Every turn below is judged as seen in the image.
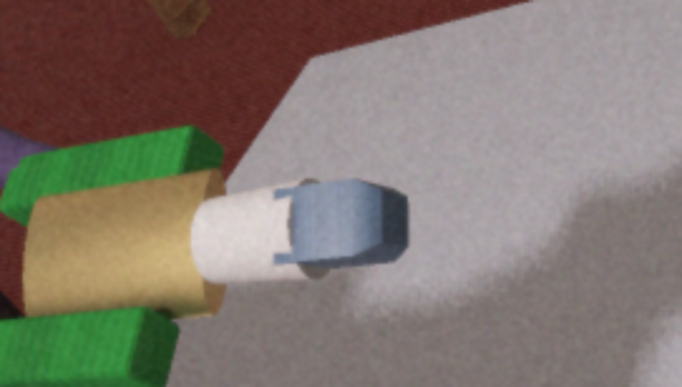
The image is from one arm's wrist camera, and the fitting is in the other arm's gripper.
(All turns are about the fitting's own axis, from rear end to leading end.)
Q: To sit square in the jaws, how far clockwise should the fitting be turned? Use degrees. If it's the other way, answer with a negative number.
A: +18
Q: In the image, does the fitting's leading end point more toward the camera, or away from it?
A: toward
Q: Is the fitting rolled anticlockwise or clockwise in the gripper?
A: anticlockwise
